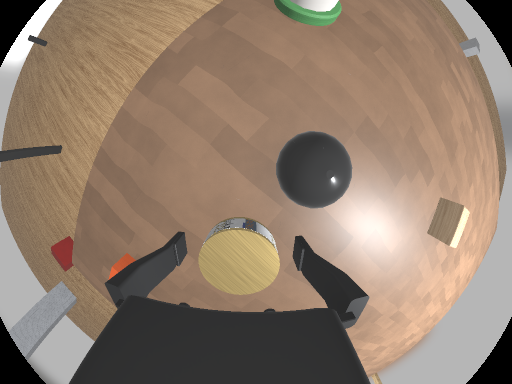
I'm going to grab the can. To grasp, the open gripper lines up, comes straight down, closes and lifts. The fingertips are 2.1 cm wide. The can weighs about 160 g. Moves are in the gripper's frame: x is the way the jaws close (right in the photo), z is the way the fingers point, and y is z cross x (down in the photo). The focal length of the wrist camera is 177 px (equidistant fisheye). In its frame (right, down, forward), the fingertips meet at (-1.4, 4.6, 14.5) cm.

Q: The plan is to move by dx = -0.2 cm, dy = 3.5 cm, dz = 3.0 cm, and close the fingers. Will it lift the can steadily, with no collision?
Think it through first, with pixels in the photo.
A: Open fingertips: (197, 257) and (282, 260)
Their height above the table: 2.3 cm
Way in: clear.
The fingers overlap it by 1.2 cm from their tips.
Width at the pads: 8.4 cm
Once gripped, the pads press on it head-on.
Weight: about 160 g
Center of mass: (239, 257), 0.0 cm horizontally from the middle of where it's gripped
The pads can hold that.
Answer: Yes.

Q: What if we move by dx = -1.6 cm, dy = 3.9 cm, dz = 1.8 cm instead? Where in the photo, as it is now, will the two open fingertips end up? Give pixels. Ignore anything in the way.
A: (182, 265) and (270, 270)

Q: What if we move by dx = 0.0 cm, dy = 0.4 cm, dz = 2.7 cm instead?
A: (195, 234) and (287, 237)

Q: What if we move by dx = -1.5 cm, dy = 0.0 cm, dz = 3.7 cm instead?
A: (184, 225) and (272, 229)

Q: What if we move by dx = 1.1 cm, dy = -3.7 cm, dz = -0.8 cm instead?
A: (191, 206) and (314, 209)

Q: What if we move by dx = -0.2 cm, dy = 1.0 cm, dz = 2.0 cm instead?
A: (192, 241) and (286, 245)

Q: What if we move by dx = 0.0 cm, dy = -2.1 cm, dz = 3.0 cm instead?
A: (194, 209) and (289, 212)

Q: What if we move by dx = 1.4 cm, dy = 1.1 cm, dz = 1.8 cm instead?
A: (206, 245) and (301, 246)
